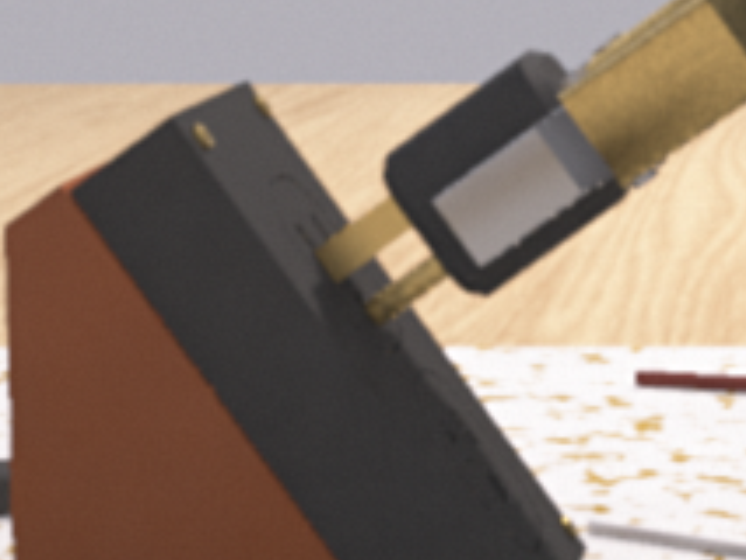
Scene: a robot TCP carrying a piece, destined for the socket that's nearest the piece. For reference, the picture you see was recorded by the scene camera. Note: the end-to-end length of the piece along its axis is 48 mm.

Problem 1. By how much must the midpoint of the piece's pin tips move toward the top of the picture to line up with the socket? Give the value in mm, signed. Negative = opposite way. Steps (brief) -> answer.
Tip at (349, 287), socket at (336, 263)
Gap along the axis ≈ 0.2 mm
Pushed straight in, it lands at (348, 287)
Its miss has a component of 26.9 px toward the bottom of the picture
Scale that way ≈ 6.1 px/mm
Offset = 26.9 / 6.1 = 4.4 mm
Answer: 4.4

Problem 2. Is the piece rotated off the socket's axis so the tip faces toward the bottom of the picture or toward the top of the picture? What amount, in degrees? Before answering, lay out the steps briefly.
Tip at (349, 287)
10 mm back along its center line: (398, 252)
If it were straight, that would be at (398, 252)
The difference has a component of 0.0 px toward the bottom of the picture
At about 6.13 px/mm, that's 0.0 / 6.13 = 0.0 mm
Its tail end leans asin(0.0 / 10) = 0° that way
Answer: 0 degrees
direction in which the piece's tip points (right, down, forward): [-0.80, 0.58, 0.14]
